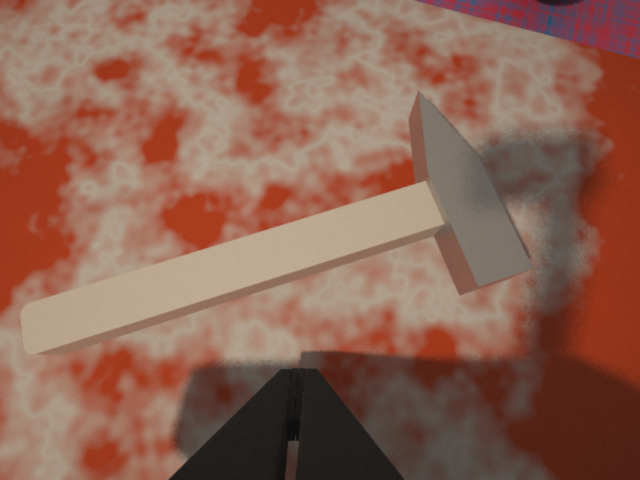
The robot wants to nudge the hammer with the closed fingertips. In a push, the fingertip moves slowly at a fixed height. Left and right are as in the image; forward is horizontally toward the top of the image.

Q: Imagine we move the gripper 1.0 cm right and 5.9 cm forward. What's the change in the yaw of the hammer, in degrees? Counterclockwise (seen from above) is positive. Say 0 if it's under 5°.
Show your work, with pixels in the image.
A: The push goes from (299, 377) to (327, 216).
In the image, it goes mostly up.
The center of mass is at (434, 212).
The push's line passes left of the center of mass.
Pushing up, left of the center of mass, turns it clockwise.
Answer: -21
